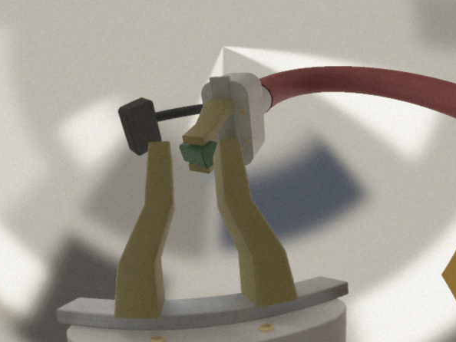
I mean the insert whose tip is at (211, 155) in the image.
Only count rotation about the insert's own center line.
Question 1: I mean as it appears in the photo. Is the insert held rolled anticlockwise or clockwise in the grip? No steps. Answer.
Anticlockwise

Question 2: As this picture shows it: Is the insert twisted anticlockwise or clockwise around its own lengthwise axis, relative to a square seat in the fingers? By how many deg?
Anticlockwise, 7°
